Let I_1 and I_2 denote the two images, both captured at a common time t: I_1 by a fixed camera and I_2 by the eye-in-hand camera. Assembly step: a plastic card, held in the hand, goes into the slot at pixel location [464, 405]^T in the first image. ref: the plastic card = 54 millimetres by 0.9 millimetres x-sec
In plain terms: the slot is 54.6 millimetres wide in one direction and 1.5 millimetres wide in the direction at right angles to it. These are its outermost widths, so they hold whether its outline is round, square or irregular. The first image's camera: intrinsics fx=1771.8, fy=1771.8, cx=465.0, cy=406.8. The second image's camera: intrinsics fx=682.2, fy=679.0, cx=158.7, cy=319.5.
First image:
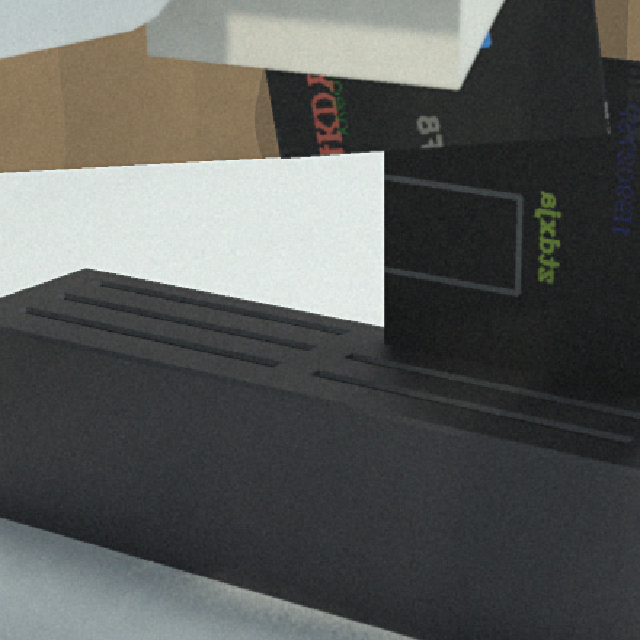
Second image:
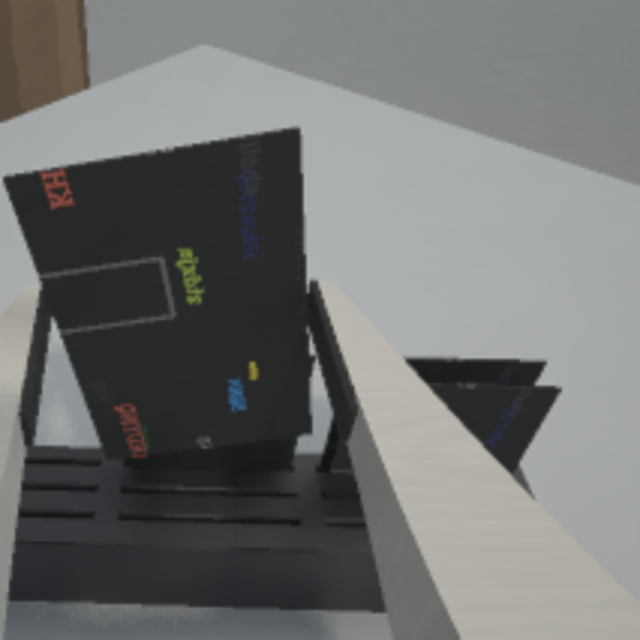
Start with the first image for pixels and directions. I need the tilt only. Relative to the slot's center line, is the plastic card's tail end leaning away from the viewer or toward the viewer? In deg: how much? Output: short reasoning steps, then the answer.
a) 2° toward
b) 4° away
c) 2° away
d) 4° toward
If it were straight, the plastic card would be seen about 78° from end-on
It's seen about 82° from end-on
Its tail end leans 82 - 78 = 4° away from the viewer, so its bottom points toward the viewer
Answer: b
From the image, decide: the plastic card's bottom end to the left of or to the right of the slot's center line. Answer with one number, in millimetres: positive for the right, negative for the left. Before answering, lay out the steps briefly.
Bottom at [437, 147], slot at [464, 405]
Gap along the axis ≈ 40.6 mm
Pushed straight in, it lands at [434, 410]
Its miss has a component of 29.7 px to the left
Scale that way ≈ 6.53 px/mm
Offset = 29.7 / 6.53 = 4.5 mm
Answer: -4.5
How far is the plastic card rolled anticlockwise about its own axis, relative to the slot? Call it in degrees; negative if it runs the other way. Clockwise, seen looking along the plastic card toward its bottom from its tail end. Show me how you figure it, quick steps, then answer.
Across its bottom, its midline runs from [289, 157] to [600, 135]
Matched to the slot, that would run from [294, 156] to [596, 137]
So it's rolled about 3° anticlockwise
Answer: 3
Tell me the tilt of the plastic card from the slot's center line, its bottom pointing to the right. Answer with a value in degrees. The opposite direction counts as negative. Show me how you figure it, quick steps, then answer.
Bottom at [437, 147]
10 mm back along its center line: [427, 77]
If it were straight, that would be at [438, 77]
The difference has a component of 11.0 px to the left
At about 7.01 px/mm, that's 11.0 / 7.01 = 1.6 mm
Its tail end leans asin(1.6 / 10) = 9° that way, so its bottom points to the right
Answer: 9
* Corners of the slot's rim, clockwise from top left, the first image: [319, 375], [324, 372], [623, 437], [618, 440]
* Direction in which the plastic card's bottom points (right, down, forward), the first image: [0.14, 0.95, 0.28]
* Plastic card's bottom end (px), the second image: [207, 446]
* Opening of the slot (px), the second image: [209, 518]
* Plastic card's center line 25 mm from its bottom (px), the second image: [194, 382]
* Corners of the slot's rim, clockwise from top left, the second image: [123, 514], [296, 519], [297, 523], [122, 518]
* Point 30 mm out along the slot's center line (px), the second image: [215, 458]
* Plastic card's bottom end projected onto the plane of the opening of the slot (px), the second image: [200, 531]
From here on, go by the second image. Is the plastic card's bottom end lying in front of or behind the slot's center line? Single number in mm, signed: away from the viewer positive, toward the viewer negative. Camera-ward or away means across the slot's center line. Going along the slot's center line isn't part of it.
-4.6
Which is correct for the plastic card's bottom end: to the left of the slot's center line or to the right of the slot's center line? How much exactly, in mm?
2.3 mm left
